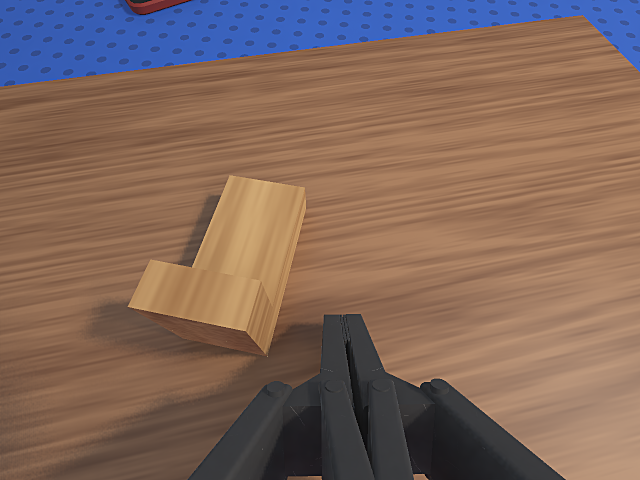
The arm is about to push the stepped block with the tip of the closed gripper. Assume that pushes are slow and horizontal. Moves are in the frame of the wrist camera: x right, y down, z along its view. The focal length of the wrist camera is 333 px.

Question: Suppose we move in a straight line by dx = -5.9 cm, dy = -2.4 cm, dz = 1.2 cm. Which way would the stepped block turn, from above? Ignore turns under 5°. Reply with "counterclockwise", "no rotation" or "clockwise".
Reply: clockwise

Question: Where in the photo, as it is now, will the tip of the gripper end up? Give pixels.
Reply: [208, 276]

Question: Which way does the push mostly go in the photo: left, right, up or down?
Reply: left

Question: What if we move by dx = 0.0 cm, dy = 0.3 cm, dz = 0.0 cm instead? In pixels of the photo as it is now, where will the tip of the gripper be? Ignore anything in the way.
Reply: [342, 345]

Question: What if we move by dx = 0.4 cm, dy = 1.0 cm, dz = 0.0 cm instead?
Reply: [351, 363]
